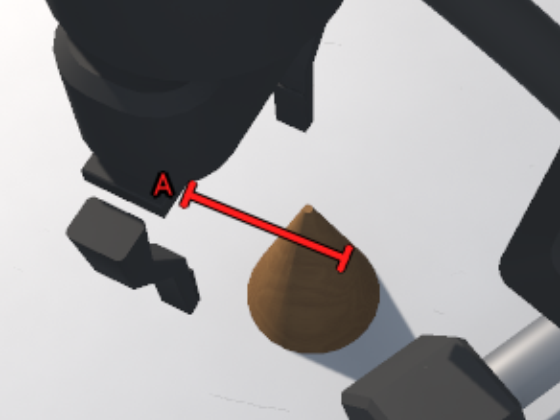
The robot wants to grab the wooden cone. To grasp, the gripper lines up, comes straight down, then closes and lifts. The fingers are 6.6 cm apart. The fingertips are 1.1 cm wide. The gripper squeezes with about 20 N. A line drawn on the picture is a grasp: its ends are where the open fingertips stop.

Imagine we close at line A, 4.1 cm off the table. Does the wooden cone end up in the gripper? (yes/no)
yes
